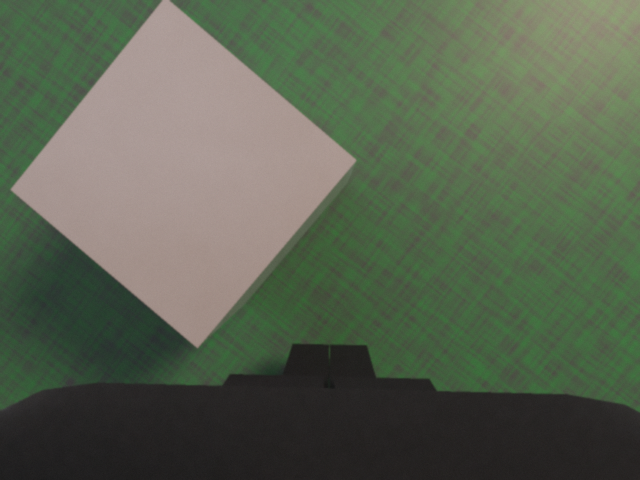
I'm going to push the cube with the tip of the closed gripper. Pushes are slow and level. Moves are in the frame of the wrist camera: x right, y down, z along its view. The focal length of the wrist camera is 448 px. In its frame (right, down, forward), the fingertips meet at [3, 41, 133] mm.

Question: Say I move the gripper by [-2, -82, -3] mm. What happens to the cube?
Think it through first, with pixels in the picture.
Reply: The push goes from [329, 378] to [322, 98].
In the picture, it goes mostly up.
The center of mass is at [214, 185]. Projected to the push's height, it's at [226, 189].
The push's line passes right of the center of mass.
Pushing up, right of the center of mass, turns it counterclockwise.
Answer: It slides, and turns counterclockwise by about 35° (seen from above).
